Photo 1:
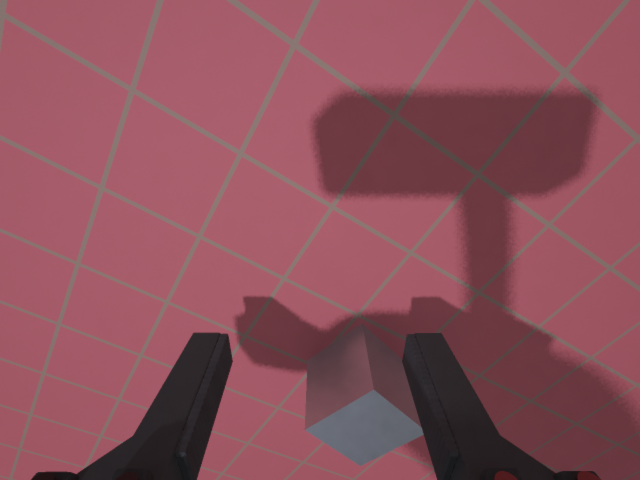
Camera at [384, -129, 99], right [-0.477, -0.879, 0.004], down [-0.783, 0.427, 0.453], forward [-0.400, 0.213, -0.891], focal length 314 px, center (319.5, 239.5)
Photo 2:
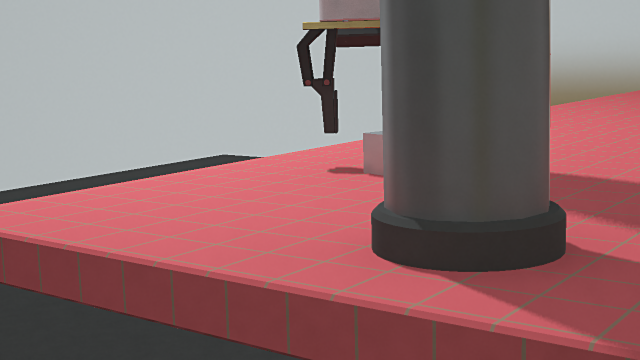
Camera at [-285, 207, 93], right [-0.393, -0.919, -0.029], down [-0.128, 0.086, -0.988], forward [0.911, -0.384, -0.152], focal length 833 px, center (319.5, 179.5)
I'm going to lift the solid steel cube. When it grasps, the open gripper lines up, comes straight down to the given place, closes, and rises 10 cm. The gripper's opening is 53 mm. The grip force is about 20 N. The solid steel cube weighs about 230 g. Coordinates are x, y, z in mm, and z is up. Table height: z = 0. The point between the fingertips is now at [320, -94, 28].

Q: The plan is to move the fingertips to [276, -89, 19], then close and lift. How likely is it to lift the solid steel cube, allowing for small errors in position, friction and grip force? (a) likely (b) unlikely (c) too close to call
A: a

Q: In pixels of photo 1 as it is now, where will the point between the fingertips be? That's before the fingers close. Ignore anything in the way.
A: [361, 405]

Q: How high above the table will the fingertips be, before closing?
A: 19 mm
